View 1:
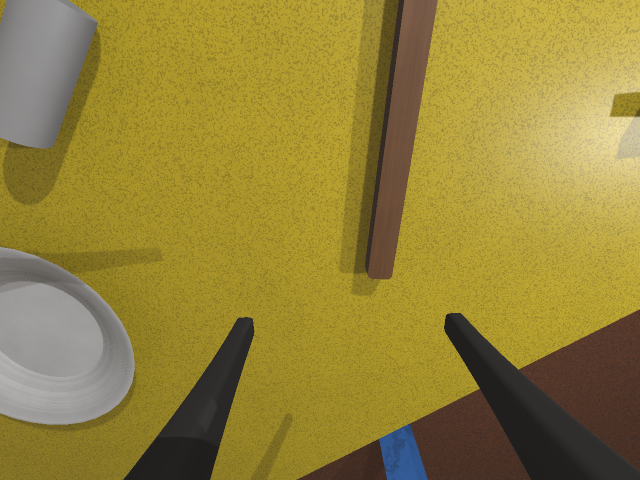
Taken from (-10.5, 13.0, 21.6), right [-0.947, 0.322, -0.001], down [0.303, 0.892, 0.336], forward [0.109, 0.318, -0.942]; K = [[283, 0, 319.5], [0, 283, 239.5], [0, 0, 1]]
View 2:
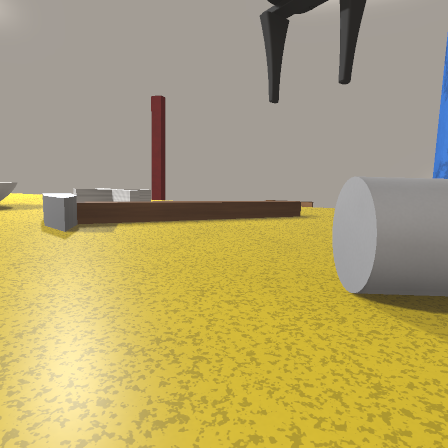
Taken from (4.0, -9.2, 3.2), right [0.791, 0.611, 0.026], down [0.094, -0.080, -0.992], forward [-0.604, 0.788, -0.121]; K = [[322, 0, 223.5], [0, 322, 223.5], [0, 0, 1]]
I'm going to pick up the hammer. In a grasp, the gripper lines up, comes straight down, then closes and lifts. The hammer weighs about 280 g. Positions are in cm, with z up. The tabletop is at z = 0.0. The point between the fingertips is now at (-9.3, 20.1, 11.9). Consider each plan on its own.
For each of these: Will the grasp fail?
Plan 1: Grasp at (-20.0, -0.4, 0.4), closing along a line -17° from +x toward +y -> Yes.
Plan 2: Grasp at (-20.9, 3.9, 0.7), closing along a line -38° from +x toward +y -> Yes.
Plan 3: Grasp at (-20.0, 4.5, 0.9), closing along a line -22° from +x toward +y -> No.
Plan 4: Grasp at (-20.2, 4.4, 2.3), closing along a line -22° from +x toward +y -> Yes.
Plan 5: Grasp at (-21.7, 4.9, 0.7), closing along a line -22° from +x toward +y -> No.
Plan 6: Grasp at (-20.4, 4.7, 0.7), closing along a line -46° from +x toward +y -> Yes.
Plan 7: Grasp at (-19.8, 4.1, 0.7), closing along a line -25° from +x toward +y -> No.
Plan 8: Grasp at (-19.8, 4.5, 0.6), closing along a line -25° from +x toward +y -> No.
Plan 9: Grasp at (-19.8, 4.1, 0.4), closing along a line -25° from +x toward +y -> No.
